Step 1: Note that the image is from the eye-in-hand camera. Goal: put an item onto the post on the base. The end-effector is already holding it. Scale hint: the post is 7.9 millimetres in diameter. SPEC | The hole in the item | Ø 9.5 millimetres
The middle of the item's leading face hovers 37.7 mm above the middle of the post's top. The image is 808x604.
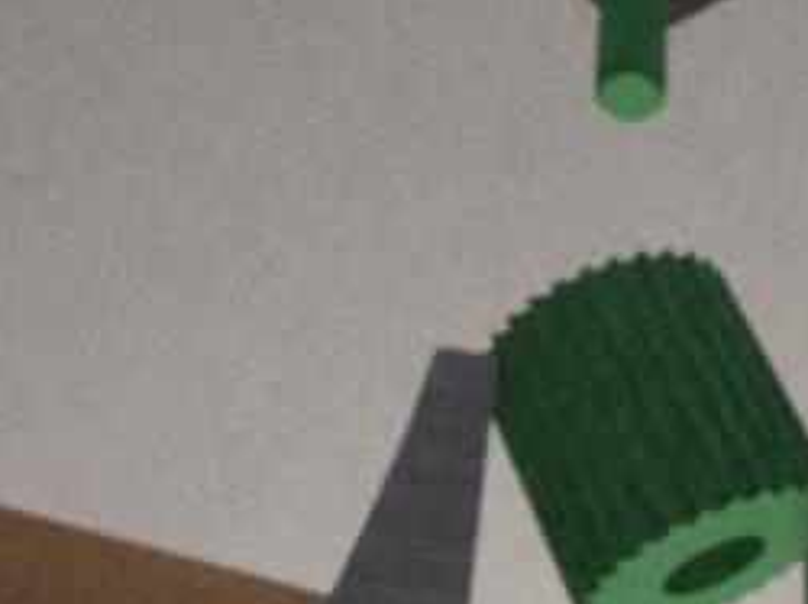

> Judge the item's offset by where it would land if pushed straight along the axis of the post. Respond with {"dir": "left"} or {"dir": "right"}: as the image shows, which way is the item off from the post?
{"dir": "left"}
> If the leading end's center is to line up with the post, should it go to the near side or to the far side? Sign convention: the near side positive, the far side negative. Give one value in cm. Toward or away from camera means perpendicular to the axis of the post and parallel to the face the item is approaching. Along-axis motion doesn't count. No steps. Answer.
-0.15
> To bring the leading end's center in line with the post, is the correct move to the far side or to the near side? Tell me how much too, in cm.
0.15 cm to the far side
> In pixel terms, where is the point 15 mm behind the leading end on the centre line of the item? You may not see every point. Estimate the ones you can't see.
(672, 478)
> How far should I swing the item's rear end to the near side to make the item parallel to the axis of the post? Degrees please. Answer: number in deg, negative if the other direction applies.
11
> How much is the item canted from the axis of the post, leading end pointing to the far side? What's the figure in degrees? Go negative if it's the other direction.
-11
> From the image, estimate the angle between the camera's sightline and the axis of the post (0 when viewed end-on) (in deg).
36
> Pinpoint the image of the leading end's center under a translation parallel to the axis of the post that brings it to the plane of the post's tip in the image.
(618, 84)
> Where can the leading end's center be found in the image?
(605, 338)
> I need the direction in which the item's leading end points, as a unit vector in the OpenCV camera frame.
[-0.41, -0.82, 0.39]
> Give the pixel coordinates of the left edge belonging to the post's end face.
(601, 95)
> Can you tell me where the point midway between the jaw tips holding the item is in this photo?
(657, 407)
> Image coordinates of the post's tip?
(630, 97)
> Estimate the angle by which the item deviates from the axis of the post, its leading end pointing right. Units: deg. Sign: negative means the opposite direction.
-25
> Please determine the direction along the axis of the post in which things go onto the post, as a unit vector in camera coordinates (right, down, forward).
[-0.02, -0.77, 0.63]
